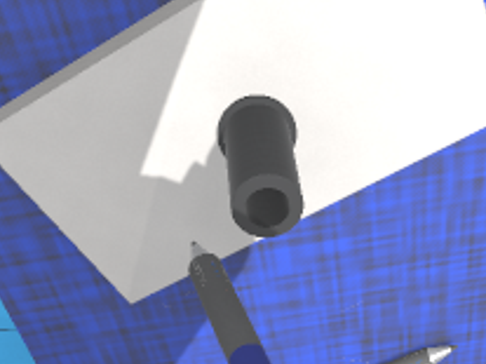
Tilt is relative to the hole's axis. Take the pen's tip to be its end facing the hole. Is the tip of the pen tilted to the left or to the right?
The tip is tilted to the left.

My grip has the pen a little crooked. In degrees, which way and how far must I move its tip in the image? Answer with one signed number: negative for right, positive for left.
-14°

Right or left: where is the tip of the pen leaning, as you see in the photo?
left

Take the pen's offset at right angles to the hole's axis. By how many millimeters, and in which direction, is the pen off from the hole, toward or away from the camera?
8.8 mm away from the camera

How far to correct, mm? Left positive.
-19.8 mm

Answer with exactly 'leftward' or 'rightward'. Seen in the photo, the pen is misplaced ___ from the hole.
leftward
